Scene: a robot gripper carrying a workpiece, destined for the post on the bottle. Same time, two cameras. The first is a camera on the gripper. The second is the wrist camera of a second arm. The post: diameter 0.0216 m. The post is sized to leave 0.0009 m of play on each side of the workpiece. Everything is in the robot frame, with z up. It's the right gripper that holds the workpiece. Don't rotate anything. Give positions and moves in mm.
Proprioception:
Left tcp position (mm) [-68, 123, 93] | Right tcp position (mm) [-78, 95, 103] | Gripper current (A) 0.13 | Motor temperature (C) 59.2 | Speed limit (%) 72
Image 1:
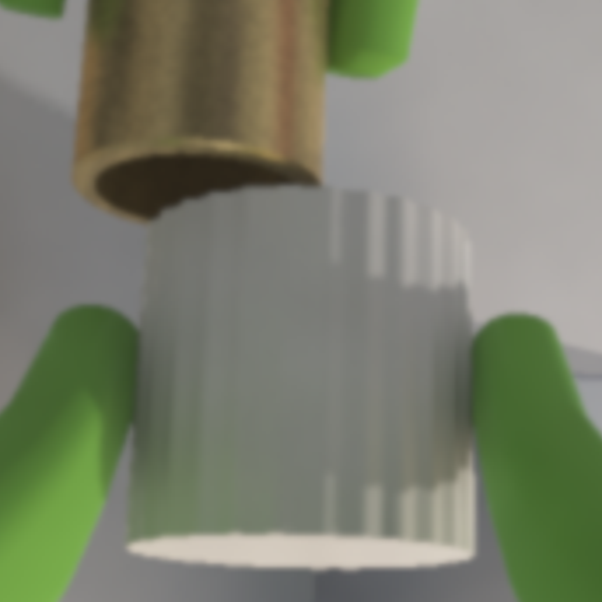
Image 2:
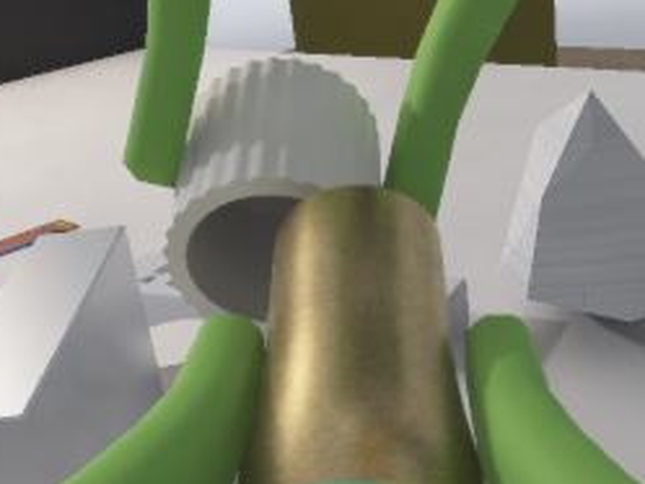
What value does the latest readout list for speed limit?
72%
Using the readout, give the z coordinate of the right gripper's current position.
103
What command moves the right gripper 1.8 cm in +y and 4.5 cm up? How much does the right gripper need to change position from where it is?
[0, 18, 45]
